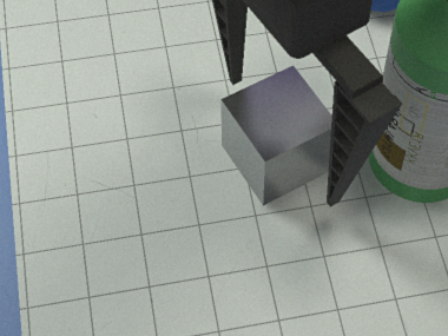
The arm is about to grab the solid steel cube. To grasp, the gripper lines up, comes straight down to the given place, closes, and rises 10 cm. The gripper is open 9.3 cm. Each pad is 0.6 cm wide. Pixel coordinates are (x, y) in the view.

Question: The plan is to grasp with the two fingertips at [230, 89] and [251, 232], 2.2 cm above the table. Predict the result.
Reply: It slips out as the fingers close.
